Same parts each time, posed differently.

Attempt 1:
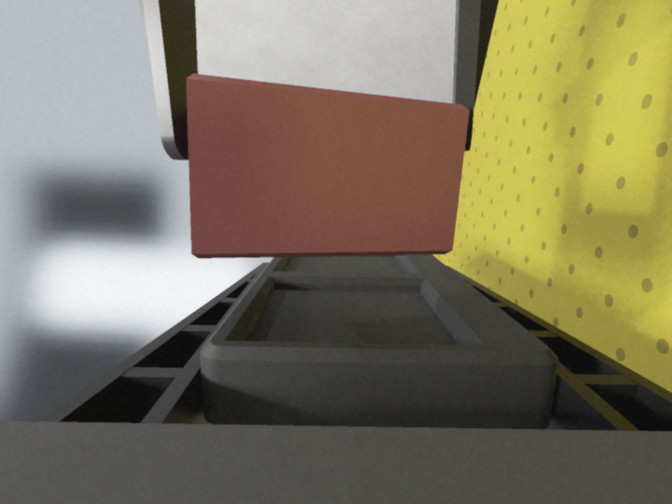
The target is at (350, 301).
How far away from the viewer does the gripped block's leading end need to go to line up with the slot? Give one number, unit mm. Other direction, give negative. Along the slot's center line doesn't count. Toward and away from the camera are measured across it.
9.8

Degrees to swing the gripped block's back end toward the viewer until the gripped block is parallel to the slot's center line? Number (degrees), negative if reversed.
-1

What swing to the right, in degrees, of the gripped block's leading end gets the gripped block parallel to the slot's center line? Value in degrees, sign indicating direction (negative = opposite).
2

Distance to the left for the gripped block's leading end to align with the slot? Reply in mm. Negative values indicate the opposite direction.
-11.3

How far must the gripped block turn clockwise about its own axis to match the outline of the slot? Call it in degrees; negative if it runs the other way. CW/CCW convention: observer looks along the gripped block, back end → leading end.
17
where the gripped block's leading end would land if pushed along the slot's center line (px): (305, 313)
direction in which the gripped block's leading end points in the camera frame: [-0.05, 0.98, 0.21]
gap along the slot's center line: 19.7 mm

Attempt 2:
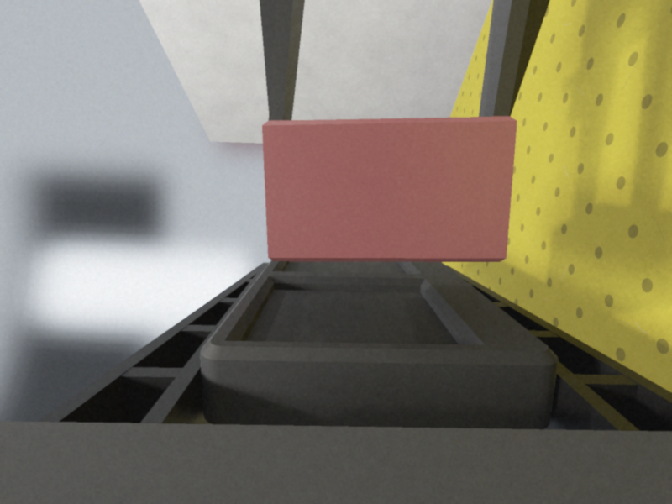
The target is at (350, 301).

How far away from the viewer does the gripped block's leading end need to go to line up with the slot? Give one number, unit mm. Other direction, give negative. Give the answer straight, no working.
-0.8

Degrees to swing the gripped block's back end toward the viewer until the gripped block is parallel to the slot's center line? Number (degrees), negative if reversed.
0

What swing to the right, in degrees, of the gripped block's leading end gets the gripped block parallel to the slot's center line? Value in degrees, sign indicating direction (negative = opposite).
-2

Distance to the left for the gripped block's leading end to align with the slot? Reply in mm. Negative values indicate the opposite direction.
7.2

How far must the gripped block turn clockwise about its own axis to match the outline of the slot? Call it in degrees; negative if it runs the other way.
-3
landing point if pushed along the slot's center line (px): (376, 301)
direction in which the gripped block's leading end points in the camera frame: [0.01, 0.98, 0.19]
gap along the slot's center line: 16.3 mm

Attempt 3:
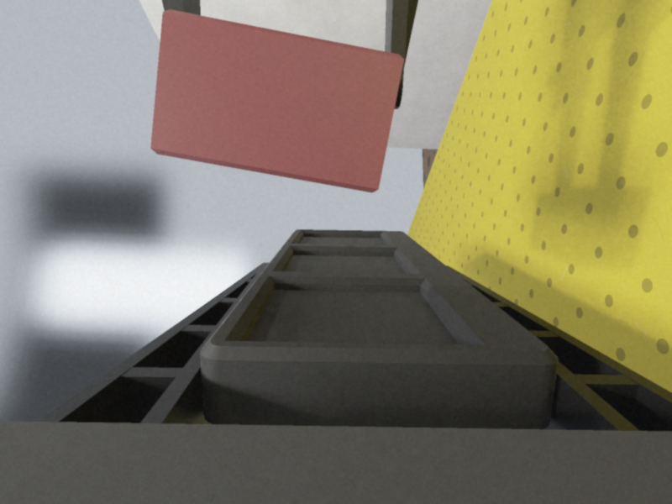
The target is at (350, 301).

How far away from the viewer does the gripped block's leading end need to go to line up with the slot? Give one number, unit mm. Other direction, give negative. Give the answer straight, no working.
-7.0

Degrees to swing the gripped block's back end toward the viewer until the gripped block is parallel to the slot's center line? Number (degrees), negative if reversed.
0

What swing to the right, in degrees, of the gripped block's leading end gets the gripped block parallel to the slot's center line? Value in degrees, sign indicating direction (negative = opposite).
9

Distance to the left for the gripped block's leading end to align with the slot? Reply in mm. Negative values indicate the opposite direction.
-19.0

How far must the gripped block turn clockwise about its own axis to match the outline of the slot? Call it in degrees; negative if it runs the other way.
1
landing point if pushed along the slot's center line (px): (281, 293)
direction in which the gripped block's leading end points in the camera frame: [-0.17, 0.97, 0.18]
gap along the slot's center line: 33.1 mm

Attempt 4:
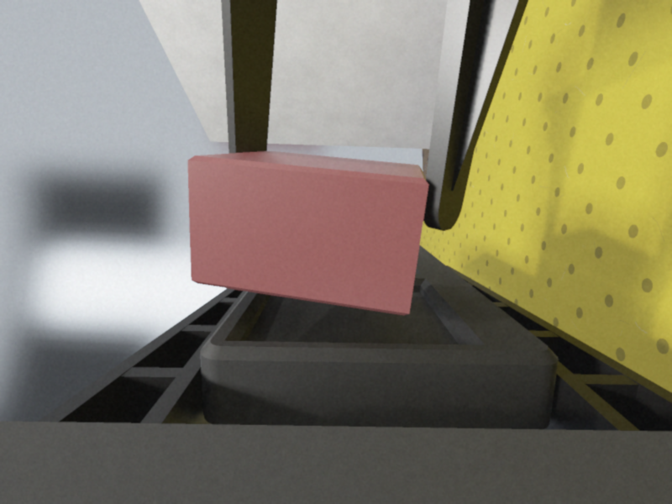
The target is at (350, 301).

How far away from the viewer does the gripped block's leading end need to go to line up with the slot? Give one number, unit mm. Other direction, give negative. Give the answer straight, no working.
-2.0

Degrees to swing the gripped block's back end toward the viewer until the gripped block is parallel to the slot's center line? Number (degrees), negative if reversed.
-6

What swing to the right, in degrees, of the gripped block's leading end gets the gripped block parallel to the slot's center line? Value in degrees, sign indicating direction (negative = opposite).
4

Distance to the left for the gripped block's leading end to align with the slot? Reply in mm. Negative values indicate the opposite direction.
-8.3

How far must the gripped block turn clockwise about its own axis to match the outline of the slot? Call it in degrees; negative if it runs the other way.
-10
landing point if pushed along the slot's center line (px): (319, 298)
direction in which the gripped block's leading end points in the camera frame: [-0.08, 0.95, 0.29]
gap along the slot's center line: 9.2 mm

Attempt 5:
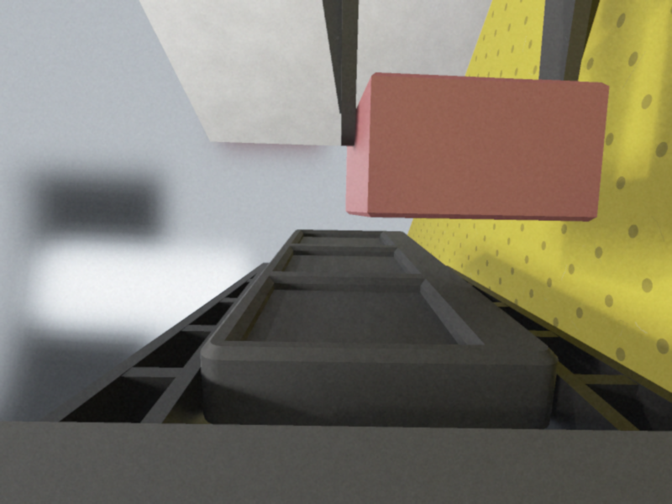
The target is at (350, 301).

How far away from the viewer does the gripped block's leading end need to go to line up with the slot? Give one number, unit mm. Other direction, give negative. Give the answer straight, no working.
-5.8

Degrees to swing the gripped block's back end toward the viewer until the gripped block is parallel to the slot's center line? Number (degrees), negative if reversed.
4

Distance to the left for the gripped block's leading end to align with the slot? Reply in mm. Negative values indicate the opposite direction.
23.6

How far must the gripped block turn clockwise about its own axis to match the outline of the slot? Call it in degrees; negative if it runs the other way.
4
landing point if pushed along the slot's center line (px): (437, 301)
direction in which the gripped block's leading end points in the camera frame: [-0.02, 0.99, 0.11]
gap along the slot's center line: 23.1 mm

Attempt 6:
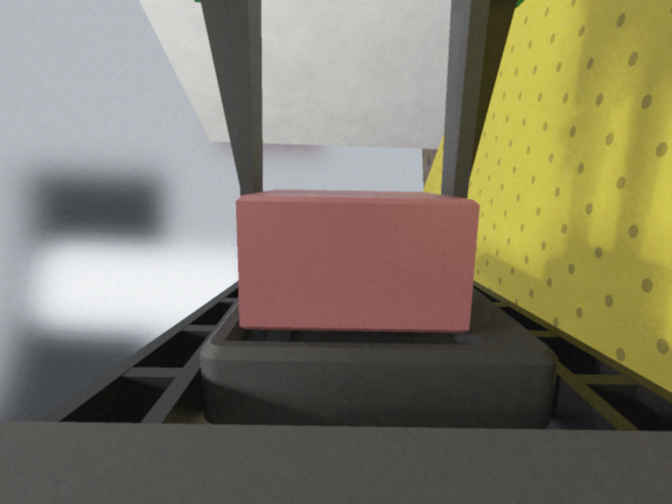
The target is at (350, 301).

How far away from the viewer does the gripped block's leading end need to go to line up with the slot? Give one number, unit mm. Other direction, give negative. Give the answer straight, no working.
0.0

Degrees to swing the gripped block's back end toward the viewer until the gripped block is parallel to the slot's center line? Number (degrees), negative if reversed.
0

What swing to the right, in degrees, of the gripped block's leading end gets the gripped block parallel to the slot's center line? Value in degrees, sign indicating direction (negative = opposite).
0

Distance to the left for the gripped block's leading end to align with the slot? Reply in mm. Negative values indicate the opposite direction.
0.0

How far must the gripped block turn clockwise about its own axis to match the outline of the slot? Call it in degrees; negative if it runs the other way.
0
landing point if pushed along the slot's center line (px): (350, 301)
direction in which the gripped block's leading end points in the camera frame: [-0.02, 0.98, 0.19]
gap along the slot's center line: 1.1 mm

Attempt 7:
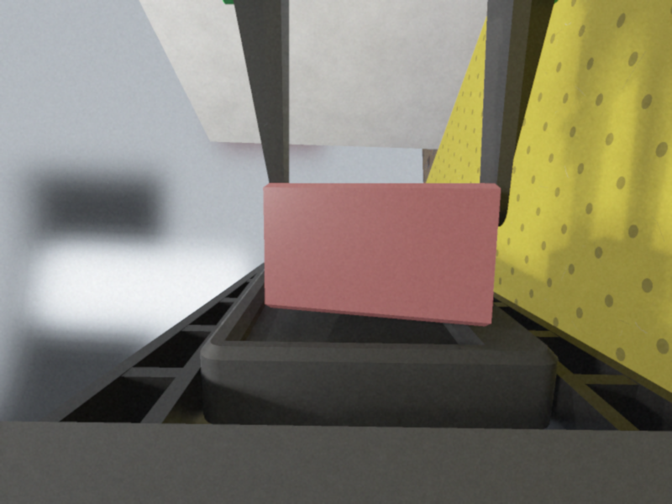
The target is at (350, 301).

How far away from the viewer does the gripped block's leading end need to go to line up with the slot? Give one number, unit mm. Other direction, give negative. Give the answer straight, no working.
-1.4

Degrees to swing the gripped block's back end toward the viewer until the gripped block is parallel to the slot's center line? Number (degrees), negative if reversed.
2

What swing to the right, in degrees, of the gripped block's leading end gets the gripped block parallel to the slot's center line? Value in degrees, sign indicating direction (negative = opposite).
-1

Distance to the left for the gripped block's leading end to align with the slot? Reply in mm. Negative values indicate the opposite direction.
9.1

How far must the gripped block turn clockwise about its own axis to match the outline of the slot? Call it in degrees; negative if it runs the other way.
-15
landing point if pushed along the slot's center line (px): (384, 301)
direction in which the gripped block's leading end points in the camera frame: [-0.01, 0.99, 0.14]
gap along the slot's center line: 3.0 mm

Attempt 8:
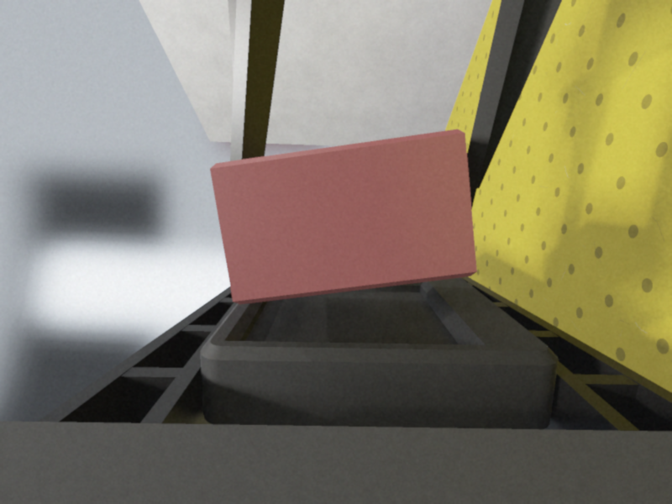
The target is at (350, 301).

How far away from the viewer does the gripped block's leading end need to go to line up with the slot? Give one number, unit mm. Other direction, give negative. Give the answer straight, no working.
3.6

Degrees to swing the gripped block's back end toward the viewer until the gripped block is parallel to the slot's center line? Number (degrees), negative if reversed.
3

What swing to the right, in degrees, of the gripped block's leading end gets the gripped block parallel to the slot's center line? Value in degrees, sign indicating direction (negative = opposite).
-9

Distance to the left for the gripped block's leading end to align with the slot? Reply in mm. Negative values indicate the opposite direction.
0.4

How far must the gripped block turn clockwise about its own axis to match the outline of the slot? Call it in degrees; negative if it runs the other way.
-2
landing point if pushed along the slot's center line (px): (351, 306)
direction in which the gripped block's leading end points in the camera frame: [0.13, 0.98, 0.13]
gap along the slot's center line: 9.8 mm
